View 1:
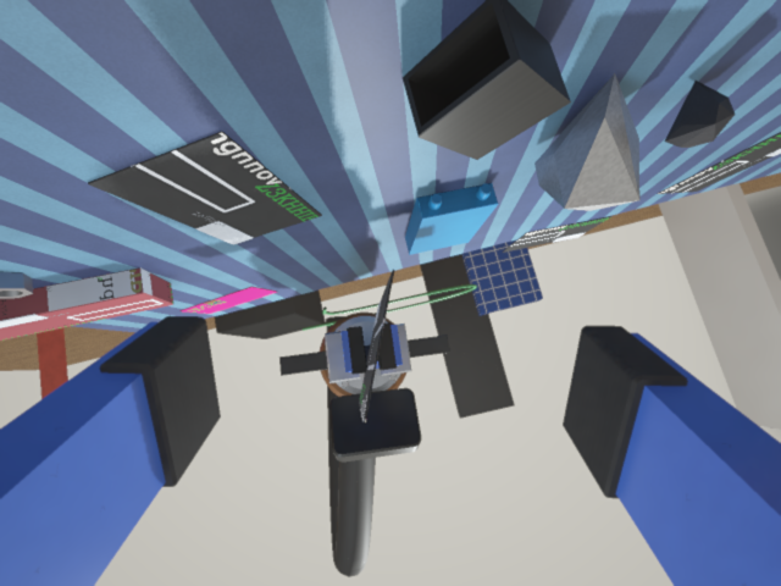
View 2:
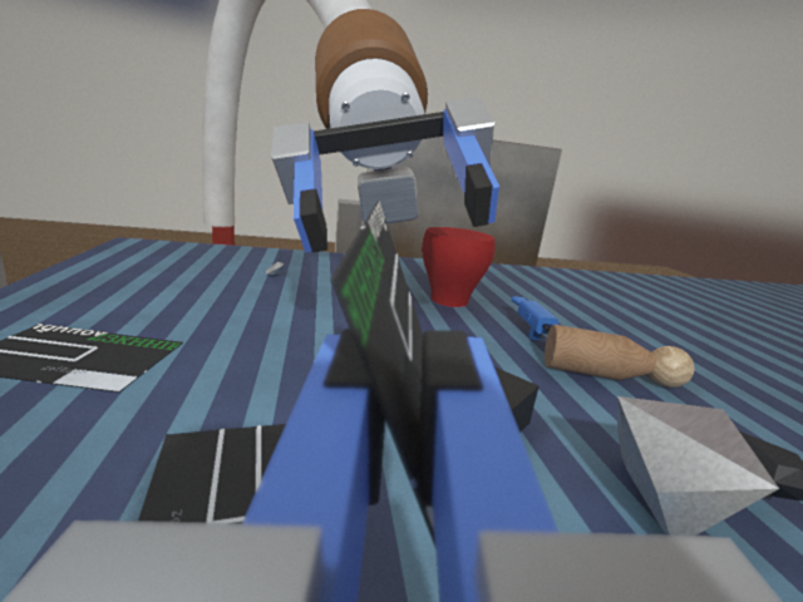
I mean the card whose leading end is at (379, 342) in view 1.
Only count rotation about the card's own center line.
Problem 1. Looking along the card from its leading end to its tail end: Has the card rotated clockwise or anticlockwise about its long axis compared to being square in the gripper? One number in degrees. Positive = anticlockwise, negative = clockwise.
-18.5
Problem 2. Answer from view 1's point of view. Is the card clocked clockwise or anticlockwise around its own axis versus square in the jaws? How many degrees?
clockwise, 18.5°
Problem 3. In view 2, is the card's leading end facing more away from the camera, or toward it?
away
